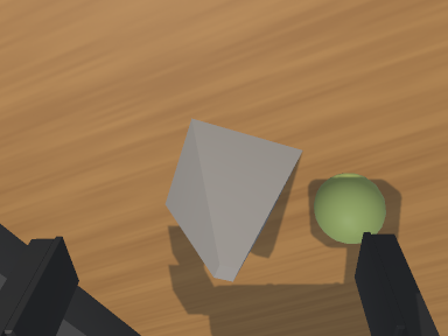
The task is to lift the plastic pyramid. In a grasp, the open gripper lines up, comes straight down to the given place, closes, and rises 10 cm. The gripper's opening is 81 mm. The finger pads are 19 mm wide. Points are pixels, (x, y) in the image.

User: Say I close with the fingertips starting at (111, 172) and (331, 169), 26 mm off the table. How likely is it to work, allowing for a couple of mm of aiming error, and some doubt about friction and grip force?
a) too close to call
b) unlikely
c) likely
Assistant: b
